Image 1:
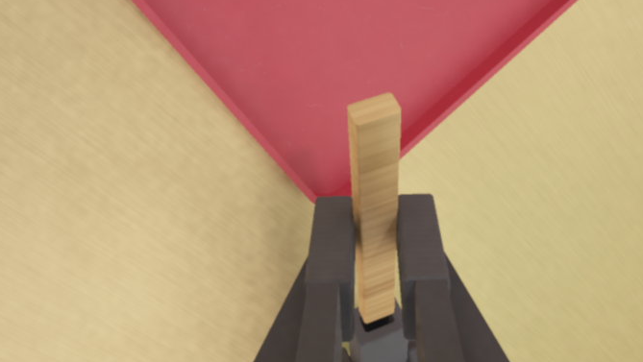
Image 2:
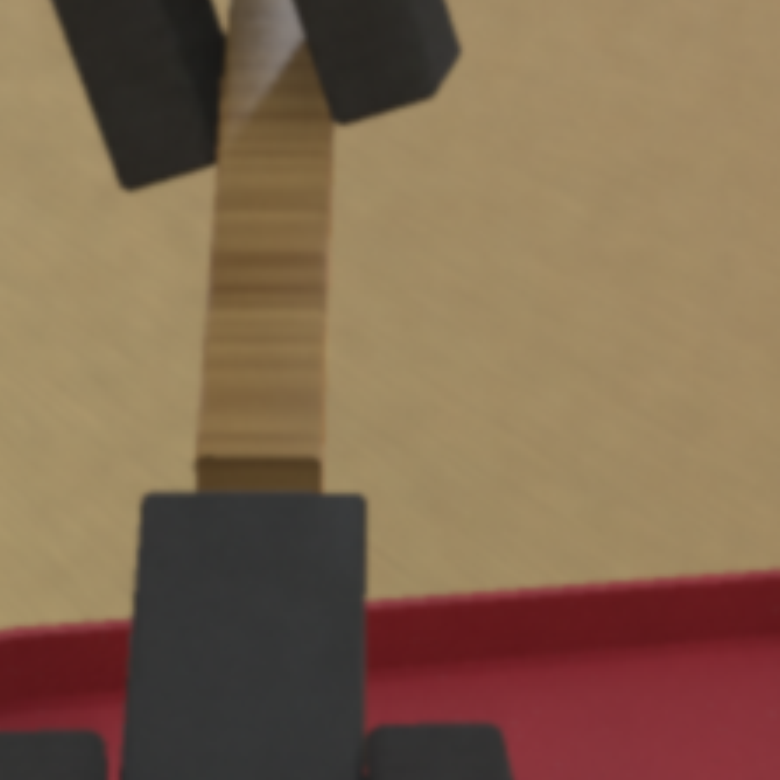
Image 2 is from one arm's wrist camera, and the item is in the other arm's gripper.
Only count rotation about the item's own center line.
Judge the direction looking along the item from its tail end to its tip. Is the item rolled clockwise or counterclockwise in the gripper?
Counterclockwise

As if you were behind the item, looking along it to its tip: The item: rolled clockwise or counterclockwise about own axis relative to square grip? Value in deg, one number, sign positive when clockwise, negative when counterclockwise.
-21
